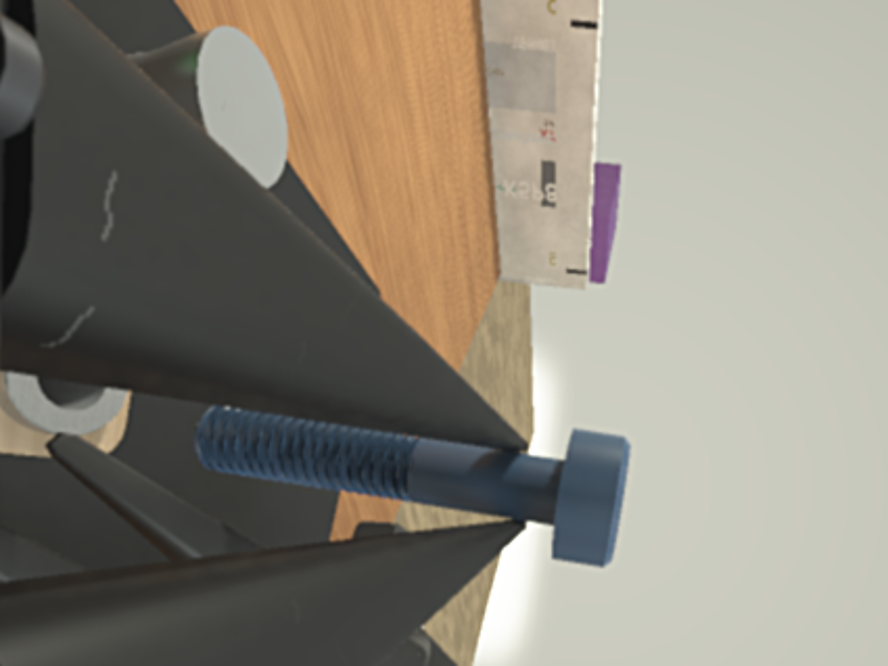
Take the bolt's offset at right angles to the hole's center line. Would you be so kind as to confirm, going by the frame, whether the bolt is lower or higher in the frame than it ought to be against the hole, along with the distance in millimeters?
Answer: Lower, 10.3 mm
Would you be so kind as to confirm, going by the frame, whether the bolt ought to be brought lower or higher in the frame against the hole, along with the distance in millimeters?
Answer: Higher, 10.3 mm
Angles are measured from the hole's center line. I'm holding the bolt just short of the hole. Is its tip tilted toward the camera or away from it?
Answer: Toward the camera.
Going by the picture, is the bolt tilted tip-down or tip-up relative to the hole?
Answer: tip-up
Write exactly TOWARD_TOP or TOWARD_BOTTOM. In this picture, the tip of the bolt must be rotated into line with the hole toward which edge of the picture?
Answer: TOWARD_BOTTOM
